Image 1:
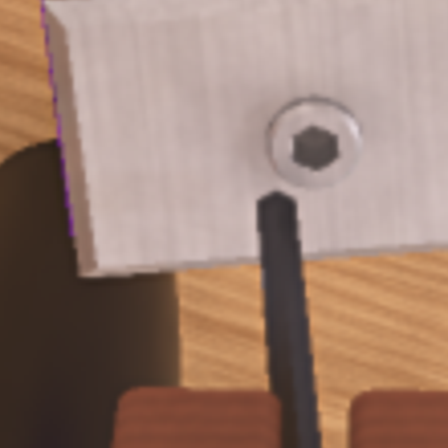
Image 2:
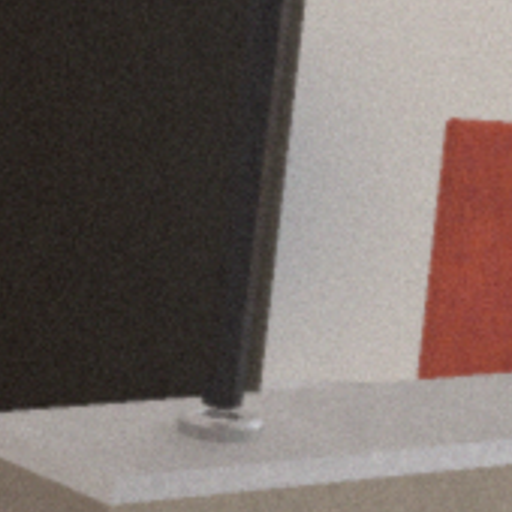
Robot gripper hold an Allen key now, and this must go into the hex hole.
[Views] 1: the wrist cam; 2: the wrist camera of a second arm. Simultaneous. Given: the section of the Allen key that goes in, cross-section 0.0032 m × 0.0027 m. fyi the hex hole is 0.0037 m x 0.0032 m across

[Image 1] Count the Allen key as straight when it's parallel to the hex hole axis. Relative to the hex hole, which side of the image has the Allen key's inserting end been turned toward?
Left
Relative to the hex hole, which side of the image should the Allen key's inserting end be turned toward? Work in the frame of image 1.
Right
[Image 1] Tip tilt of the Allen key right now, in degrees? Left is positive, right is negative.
+2°
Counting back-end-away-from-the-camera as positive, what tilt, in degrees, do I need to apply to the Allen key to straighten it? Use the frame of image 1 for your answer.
2 degrees
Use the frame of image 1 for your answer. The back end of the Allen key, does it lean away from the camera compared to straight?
No
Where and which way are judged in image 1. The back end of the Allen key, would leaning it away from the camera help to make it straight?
Yes
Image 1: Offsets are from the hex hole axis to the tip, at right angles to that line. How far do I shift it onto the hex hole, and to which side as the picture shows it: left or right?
3 mm to the right
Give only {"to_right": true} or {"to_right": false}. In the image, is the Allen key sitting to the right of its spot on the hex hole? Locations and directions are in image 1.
{"to_right": false}
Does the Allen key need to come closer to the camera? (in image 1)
Yes.
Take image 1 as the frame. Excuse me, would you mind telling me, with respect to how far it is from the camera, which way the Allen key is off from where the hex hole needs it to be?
Too far from the camera
